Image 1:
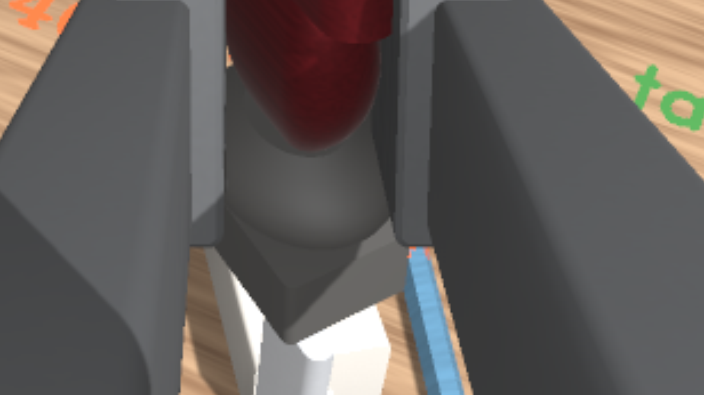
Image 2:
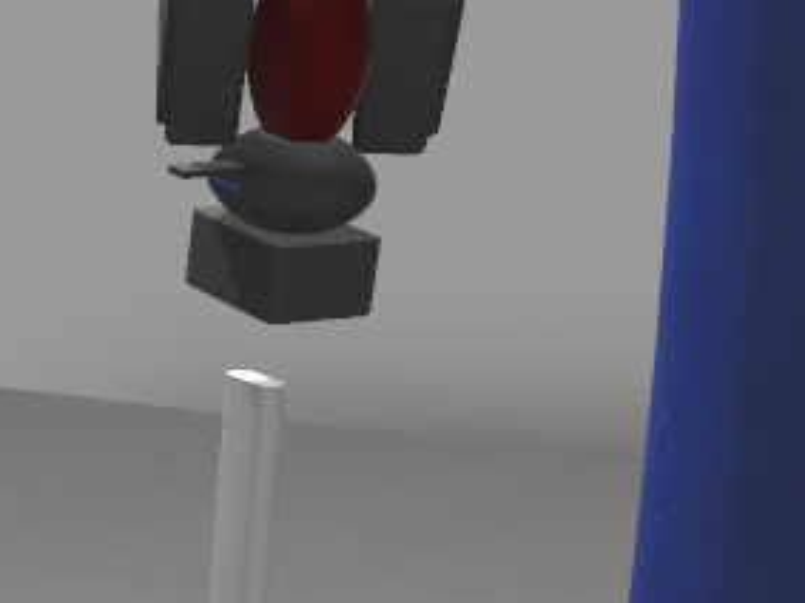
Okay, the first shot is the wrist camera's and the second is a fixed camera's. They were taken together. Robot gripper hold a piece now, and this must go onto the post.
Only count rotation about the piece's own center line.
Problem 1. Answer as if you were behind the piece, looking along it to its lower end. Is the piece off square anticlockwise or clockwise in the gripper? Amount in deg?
30 degrees anticlockwise

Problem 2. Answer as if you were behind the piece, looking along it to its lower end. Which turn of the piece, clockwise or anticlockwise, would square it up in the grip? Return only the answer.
Clockwise

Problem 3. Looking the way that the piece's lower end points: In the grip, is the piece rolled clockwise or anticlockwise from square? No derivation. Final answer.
Anticlockwise

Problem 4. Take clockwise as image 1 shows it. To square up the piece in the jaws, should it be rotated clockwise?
Yes
